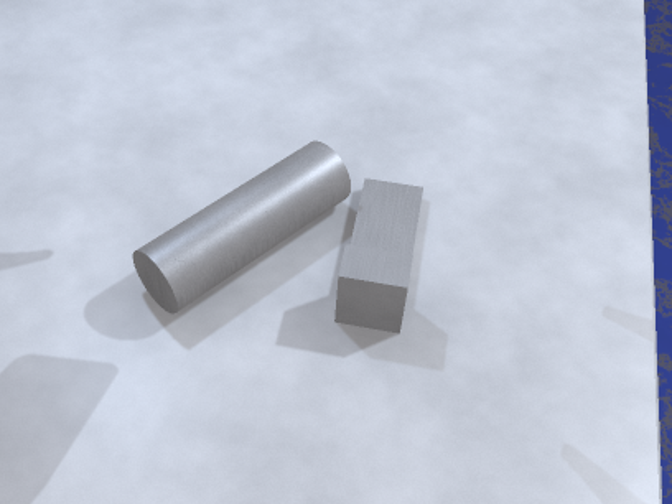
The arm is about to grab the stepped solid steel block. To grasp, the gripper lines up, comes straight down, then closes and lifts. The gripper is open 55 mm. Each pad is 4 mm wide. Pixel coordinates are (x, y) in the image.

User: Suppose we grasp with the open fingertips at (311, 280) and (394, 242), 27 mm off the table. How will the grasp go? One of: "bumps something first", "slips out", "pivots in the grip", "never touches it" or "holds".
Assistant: slips out
